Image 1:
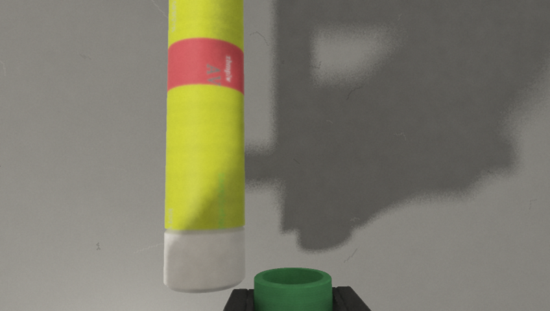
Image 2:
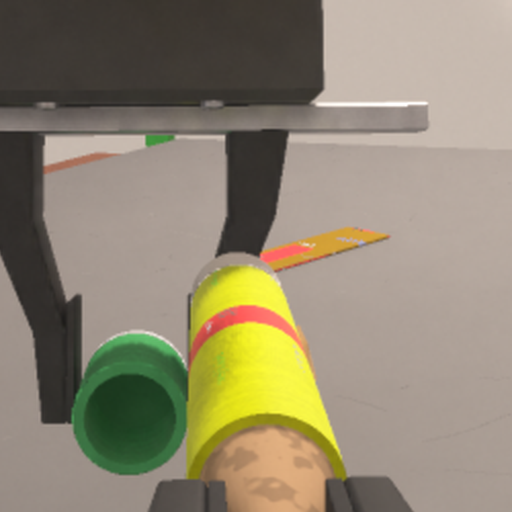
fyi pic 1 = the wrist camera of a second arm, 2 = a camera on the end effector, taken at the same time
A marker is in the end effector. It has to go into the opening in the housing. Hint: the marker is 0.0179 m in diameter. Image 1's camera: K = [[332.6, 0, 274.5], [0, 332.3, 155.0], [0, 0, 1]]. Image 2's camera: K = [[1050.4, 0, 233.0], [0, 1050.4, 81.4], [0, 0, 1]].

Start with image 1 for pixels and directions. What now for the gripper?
Shift the marker 22 mm right and 25 mm to the far side. Then push it straight in.
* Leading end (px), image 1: x=205, y=282
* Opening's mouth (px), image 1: x=292, y=275
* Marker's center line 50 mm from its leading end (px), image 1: x=206, y=67
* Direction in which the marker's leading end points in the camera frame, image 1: [0.02, 0.99, -0.11]
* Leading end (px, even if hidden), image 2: x=236, y=297
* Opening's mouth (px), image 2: x=129, y=419
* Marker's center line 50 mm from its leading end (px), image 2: x=249, y=376
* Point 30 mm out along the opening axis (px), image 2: x=118, y=480
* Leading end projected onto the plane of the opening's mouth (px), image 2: x=235, y=290
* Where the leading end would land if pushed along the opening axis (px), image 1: x=205, y=306
